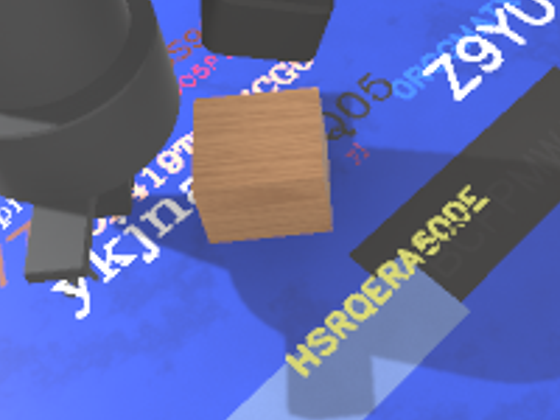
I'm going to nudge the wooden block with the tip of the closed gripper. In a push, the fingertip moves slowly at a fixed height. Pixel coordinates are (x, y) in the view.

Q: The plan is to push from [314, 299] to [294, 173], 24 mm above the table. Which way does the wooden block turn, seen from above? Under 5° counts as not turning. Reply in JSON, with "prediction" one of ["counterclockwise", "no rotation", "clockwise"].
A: {"prediction": "counterclockwise"}
